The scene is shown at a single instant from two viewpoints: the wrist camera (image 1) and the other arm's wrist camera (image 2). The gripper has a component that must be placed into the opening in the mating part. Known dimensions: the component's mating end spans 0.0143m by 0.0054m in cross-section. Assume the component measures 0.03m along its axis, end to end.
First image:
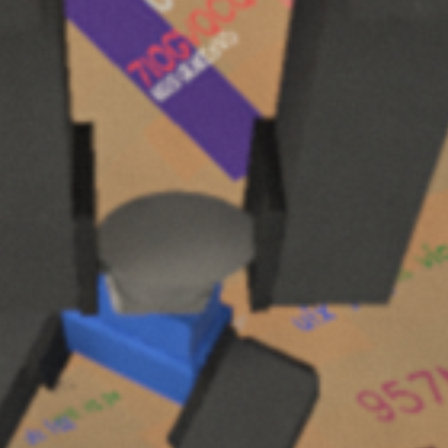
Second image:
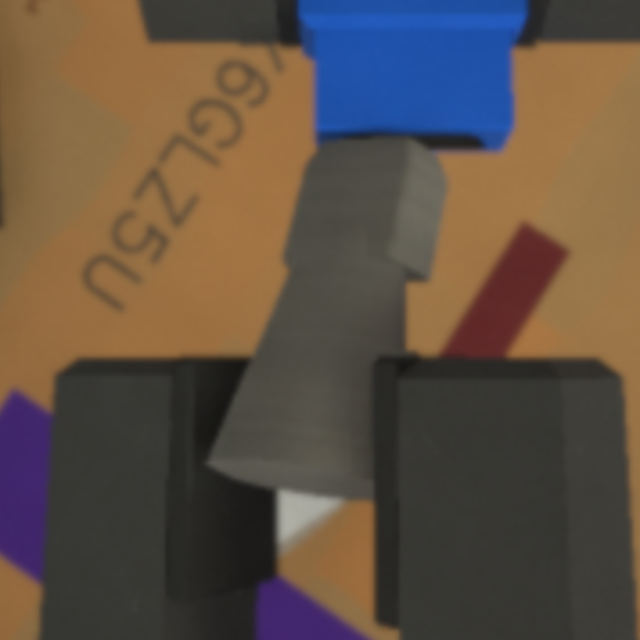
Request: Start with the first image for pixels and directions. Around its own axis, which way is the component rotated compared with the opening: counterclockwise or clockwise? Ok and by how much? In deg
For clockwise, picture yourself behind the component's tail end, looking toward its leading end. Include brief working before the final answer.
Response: Across its leading end, its midline runs from (115, 298) to (198, 297)
Matched to the opening, that would run from (120, 277) to (193, 318)
So it's rolled about 31° counterclockwise
Final answer: 31° counterclockwise

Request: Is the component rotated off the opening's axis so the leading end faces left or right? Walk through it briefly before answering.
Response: Leading end at (157, 298)
30 mm back along its center line: (177, 239)
If it were straight, that would be at (152, 171)
The difference has a component of 21.3 px right
At about 8.97 px/mm, that's 21.3 / 8.97 = 2.4 mm
Its tail end leans asin(2.4 / 30) = 5° that way, so its leading end points left
Final answer: left

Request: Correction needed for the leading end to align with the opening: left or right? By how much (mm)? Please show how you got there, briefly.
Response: Leading end at (157, 298), opening at (146, 273)
Gap along the axis ≈ 1.6 mm
Pushed straight in, it lands at (157, 303)
Its miss has a component of 10.1 px right
Scale that way ≈ 7.26 px/mm
Offset = 10.1 / 7.26 = 1.4 mm
Final answer: 1.4 mm left

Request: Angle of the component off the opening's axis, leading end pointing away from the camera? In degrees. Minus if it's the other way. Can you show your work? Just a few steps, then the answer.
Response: If it were straight, the component would be seen about 29° from end-on
It's seen about 13° from end-on
Its tail end leans 29 - 13 = 16° towards the camera, so its leading end points away from the camera
Final answer: 16

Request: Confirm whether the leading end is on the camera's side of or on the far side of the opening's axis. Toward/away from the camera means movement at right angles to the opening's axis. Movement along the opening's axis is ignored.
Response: camera's side
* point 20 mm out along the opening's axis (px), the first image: (142, 192)
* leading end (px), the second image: (374, 149)
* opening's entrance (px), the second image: (411, 142)
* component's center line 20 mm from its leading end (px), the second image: (329, 356)
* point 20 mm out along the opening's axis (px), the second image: (415, 354)
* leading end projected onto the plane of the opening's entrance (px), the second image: (374, 133)

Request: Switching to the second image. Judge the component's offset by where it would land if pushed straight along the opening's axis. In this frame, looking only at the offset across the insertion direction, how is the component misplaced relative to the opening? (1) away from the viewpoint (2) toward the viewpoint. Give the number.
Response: 2

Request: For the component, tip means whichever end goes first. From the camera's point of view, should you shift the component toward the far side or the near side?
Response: The far side
